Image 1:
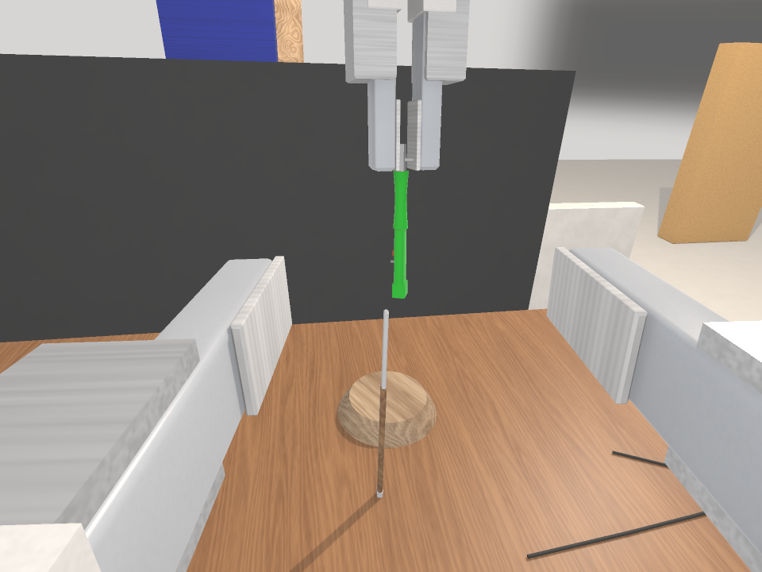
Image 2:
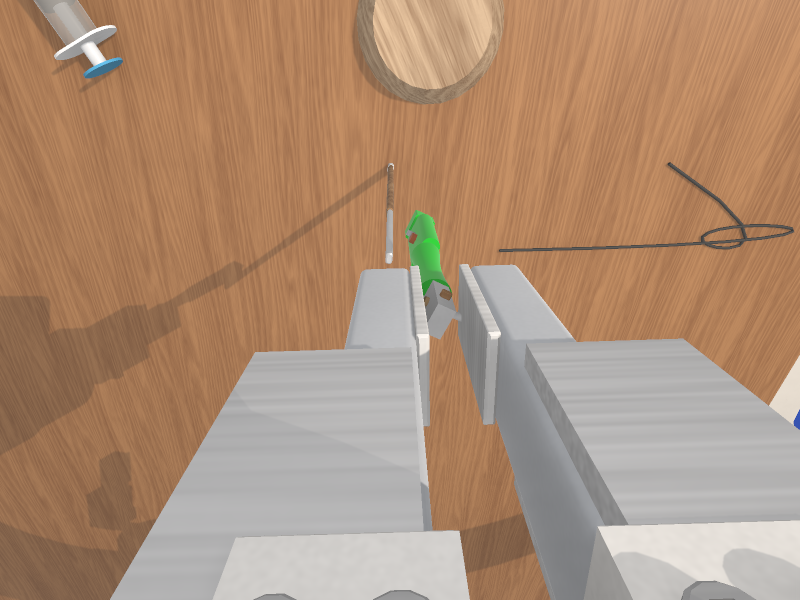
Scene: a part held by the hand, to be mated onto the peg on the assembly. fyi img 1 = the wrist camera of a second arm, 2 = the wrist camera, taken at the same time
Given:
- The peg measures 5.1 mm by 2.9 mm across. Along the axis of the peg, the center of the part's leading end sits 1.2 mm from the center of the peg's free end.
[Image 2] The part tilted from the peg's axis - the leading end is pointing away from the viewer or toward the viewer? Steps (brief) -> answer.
If it were straight, the part would be seen about 21° from end-on
It's seen about 13° from end-on
Its rear end leans 21 - 13 = 8° toward the viewer, so its leading end points away from the viewer
Answer: away

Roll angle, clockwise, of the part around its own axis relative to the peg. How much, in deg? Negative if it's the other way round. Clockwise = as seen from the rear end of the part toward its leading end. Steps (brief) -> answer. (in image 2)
Across its leading end, its midline runs from [410, 220] to [427, 229]
Matched to the peg, that would run from [409, 223] to [428, 226]
So it's rolled about 19° clockwise
Answer: 19

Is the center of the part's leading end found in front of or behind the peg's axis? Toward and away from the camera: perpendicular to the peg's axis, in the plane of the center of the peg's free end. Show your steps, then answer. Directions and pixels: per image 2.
Image 2: leading end at [419, 224], peg at [389, 259]
Image 1: leading end at [399, 295], peg at [386, 311]
Let g be the gap along the axis, d the offset away from image 2's camera, and s the offset to the right in image 2
s ≈ 13.0 mm
In image 2 it looks -13.8 mm out along the axis: 0.42 g + 0.91 d - 0.07 s = -13.8
In image 1 it looks 10.0 mm out along the axis: 0.87 g - 0.47 d + 0.14 s = 10.0
Solving: g = 1.4 mm, d = -14.8 mm
Answer: in front

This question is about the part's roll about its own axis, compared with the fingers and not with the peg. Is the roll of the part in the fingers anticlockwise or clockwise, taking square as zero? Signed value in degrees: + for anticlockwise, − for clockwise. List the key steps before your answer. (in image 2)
Across its leading end, its midline runs from [410, 220] to [427, 229]
Square in the fingers, that would run from [409, 225] to [428, 224]
So it's rolled about 28° clockwise
Answer: -28

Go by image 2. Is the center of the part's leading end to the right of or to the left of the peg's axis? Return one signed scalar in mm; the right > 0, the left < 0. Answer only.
13.0

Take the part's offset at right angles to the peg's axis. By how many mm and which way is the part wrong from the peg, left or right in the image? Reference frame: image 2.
13.0 mm right
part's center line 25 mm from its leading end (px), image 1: [400, 257]
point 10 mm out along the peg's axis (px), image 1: [386, 296]
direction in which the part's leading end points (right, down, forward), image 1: [0.01, 0.94, 0.33]
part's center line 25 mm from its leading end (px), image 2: [422, 241]
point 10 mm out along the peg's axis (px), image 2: [388, 269]
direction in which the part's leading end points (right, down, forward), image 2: [-0.01, -0.38, 0.92]
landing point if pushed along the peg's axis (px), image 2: [418, 223]
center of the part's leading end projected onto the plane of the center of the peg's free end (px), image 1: [399, 297]

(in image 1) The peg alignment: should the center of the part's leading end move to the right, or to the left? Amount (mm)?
left, 7.8 mm

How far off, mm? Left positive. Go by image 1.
-7.8 mm

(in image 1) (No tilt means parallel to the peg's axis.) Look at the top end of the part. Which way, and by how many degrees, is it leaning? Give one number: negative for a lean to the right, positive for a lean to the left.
+2°

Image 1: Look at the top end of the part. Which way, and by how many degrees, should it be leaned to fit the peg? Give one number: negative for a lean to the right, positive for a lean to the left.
-2°
